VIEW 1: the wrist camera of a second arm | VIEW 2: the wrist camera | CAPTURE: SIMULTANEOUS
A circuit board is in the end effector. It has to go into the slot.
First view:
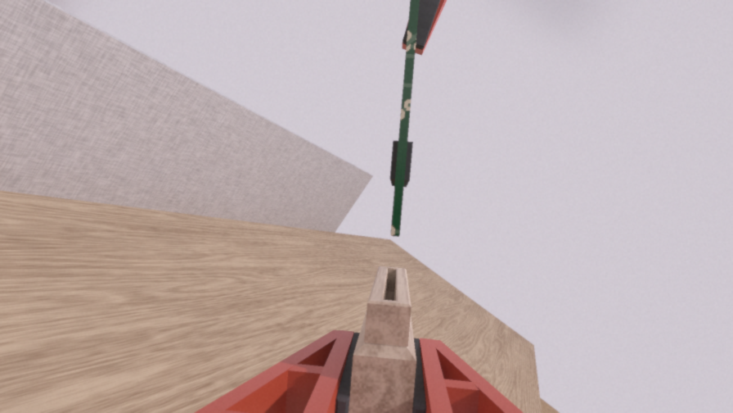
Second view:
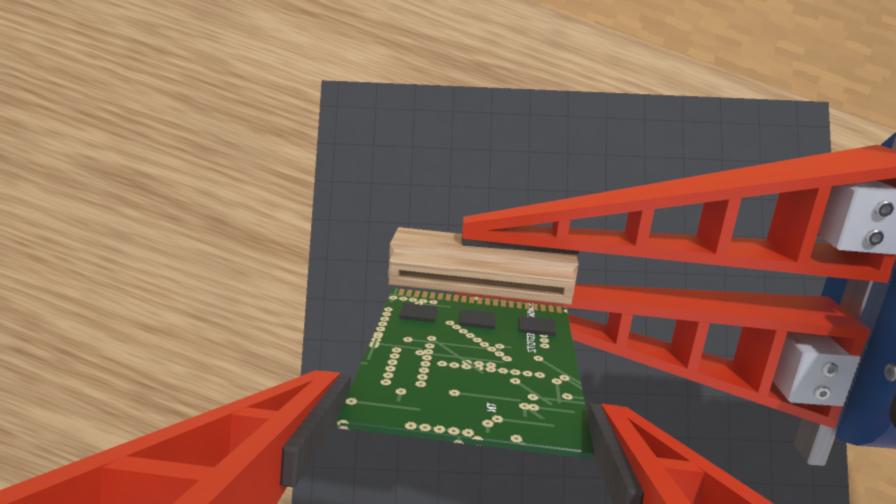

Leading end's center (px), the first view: (395, 230)
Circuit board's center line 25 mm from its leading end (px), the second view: (473, 347)
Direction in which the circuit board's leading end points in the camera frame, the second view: [0.09, -0.35, 0.93]
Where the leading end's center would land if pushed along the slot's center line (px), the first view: (391, 280)
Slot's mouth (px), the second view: (480, 282)
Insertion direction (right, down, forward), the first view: [-0.08, 1.00, 0.01]
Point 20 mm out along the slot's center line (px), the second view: (476, 315)
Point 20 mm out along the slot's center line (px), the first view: (399, 187)
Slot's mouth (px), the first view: (391, 280)
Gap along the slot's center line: 10.9 mm
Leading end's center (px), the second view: (478, 299)
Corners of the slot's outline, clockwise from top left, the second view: (398, 270), (564, 288), (563, 295), (398, 277)
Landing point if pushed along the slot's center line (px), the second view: (480, 282)
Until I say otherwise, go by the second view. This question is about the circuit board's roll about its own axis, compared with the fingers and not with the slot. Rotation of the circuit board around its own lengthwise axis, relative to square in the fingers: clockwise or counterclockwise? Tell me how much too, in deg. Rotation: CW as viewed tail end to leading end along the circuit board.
0°
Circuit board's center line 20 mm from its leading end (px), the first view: (403, 137)
